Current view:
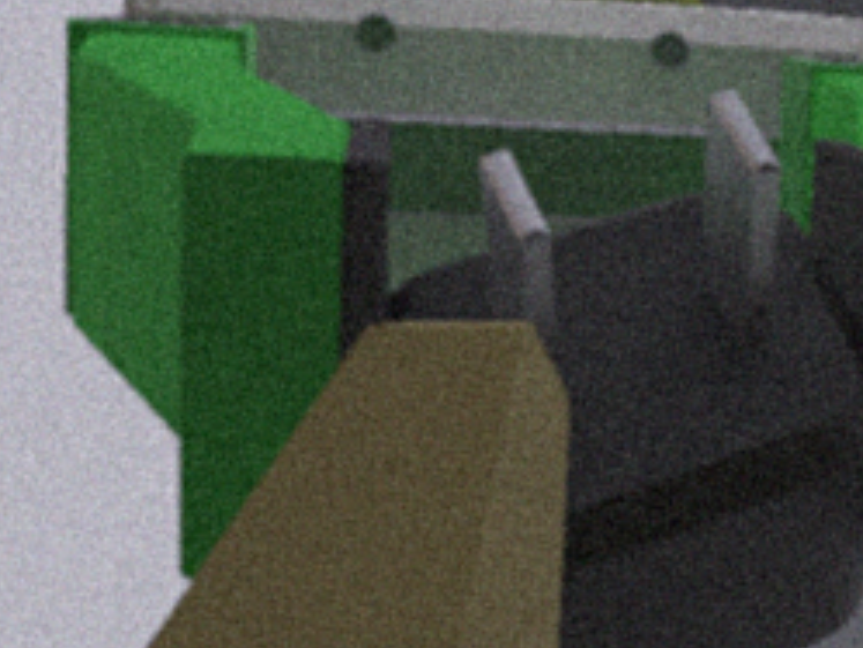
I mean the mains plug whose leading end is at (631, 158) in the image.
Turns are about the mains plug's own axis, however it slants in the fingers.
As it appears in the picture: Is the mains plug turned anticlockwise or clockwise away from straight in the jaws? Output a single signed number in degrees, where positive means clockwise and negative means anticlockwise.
-18.2
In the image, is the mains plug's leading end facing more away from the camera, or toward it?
toward
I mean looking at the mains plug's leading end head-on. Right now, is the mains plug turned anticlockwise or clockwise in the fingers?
anticlockwise
